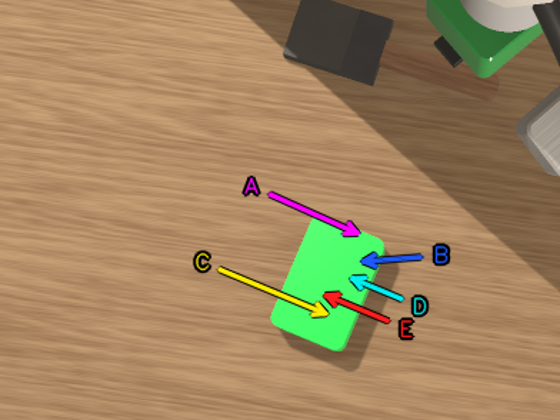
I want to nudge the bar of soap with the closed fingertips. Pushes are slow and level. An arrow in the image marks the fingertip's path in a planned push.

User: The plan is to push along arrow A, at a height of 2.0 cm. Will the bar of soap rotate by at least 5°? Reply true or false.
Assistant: true
